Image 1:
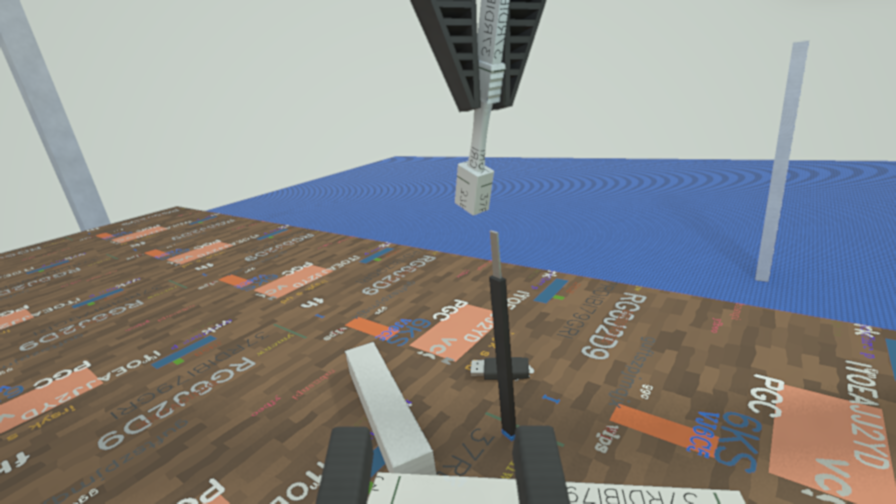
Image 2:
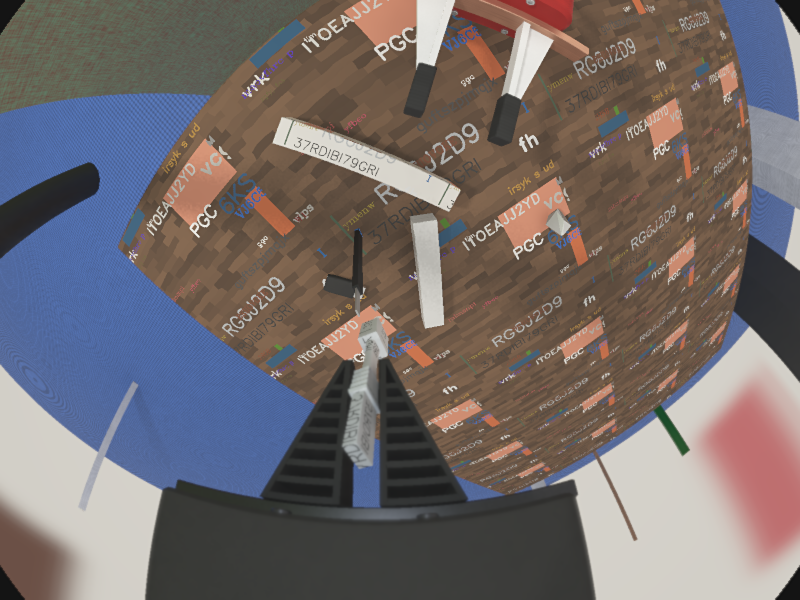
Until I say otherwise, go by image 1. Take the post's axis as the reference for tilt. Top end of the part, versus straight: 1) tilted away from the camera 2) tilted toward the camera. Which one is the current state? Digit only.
2
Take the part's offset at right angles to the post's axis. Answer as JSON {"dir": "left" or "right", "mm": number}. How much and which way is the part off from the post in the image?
{"dir": "left", "mm": 9.5}
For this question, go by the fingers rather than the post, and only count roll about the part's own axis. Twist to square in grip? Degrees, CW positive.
+20°
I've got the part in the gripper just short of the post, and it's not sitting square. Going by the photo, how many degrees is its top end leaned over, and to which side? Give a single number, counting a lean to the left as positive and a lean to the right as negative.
-11°
